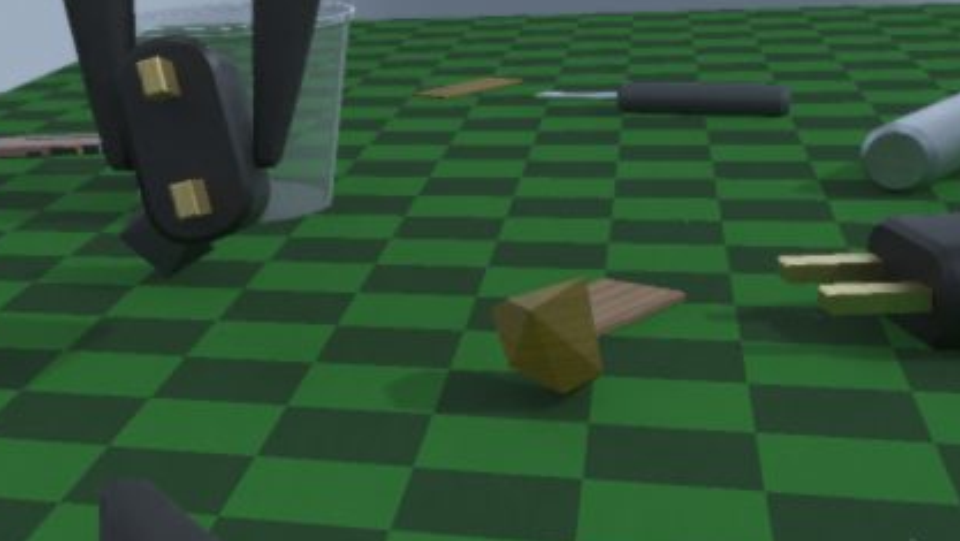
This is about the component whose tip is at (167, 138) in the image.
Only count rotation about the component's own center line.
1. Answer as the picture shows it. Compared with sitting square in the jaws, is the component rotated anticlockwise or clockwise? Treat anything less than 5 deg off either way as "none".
Anticlockwise
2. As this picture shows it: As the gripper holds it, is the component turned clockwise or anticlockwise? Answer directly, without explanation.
Anticlockwise
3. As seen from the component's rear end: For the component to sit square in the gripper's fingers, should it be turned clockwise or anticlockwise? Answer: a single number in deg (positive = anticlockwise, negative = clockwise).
14
